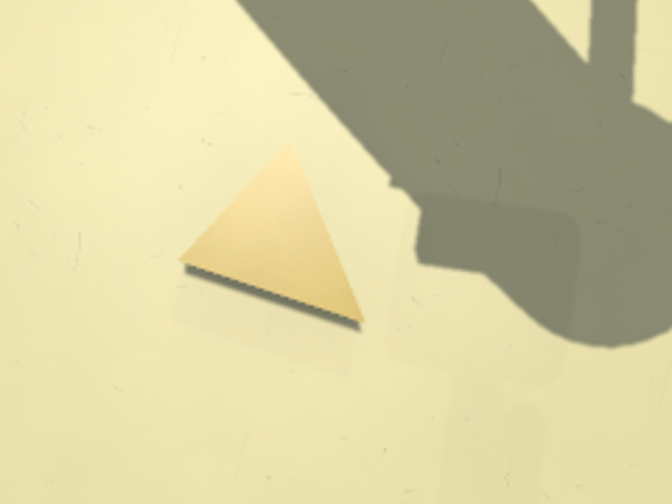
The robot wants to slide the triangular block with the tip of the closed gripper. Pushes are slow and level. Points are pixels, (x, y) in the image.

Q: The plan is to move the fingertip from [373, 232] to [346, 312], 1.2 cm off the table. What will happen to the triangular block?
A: It slides, and turns clockwise by about 30° (seen from above).
